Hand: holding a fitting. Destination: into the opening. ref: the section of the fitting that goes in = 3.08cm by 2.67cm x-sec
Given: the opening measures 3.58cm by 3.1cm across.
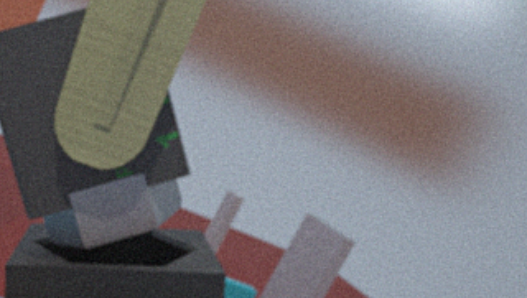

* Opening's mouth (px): (116, 245)
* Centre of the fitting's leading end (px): (117, 225)
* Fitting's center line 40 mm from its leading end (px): (68, 49)
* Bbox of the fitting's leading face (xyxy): [58, 206, 177, 247]
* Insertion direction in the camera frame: [-0.05, 0.99, 0.13]
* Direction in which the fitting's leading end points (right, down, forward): [0.26, 0.96, 0.14]
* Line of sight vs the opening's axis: 76 degrees
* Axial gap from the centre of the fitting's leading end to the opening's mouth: 5.2 mm
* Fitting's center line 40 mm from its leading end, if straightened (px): (126, 43)
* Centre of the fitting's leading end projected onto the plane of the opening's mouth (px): (116, 248)
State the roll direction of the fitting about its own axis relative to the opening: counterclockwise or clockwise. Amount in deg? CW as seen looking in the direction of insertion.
Counterclockwise, 4 degrees
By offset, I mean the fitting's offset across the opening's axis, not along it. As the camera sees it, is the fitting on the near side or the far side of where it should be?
the near side
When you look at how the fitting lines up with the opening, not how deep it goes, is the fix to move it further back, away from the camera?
Yes
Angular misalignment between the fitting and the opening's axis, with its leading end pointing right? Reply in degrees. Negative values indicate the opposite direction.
18
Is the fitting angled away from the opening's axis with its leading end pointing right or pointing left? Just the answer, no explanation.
Right
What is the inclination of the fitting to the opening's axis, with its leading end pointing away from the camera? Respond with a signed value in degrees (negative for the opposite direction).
1
